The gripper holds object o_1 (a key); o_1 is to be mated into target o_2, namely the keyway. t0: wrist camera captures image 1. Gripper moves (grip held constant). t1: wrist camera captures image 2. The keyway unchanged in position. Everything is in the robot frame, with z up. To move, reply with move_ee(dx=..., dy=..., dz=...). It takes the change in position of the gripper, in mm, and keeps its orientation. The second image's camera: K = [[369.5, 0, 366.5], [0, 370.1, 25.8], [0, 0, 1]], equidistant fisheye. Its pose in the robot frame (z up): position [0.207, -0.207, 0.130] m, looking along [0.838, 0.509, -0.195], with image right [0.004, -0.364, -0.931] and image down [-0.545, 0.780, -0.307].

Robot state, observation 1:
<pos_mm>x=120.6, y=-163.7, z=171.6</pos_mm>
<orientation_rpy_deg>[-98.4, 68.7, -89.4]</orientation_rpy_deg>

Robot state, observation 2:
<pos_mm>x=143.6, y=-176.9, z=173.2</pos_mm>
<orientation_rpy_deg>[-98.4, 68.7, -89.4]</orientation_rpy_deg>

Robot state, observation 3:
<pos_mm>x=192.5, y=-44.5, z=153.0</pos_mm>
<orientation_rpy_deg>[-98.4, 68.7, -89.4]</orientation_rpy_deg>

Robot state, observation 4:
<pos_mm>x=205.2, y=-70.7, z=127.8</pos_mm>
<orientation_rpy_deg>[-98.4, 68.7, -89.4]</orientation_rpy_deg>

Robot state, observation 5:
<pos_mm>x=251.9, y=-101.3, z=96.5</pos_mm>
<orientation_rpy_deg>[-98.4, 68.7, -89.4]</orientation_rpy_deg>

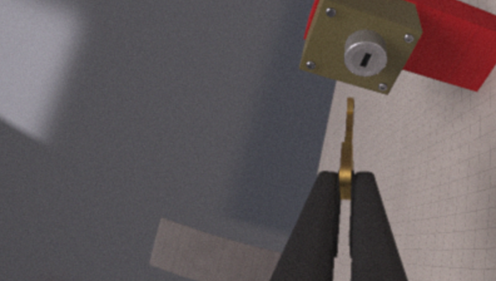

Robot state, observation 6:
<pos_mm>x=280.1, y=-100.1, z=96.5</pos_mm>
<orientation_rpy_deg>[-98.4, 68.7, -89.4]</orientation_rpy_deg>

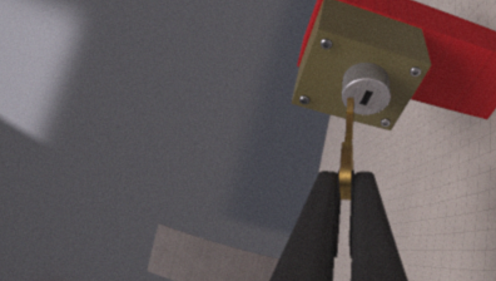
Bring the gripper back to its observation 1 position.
move_ee(dx=-159.5, dy=-63.6, dz=75.1)
